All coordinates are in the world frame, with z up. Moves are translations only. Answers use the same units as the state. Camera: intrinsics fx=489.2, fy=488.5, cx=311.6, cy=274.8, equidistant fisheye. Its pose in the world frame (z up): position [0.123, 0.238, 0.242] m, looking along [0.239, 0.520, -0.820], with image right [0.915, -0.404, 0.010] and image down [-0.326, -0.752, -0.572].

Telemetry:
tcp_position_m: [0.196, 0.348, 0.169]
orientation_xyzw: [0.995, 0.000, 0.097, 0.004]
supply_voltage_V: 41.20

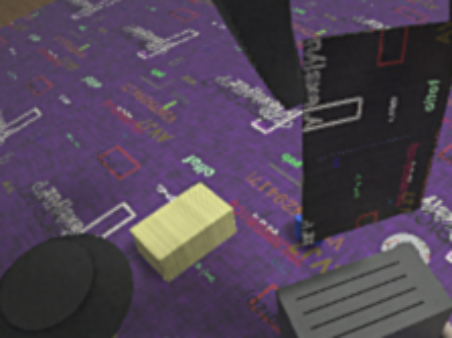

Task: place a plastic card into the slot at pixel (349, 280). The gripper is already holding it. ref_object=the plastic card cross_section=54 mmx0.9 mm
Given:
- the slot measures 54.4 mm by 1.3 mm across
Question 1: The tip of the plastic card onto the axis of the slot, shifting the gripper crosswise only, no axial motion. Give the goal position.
[0.195, 0.352, 0.169]
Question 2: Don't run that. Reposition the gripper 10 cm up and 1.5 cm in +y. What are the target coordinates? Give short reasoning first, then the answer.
Now at [0.196, 0.348, 0.169]
Move by [0.000, 0.015, 0.100]
x: 0.196 + 0.000 = 0.196
y: 0.348 + 0.015 = 0.363
z: 0.169 + 0.100 = 0.269
Answer: [0.196, 0.363, 0.269]
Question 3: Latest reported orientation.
[0.995, 0.000, 0.097, 0.004]
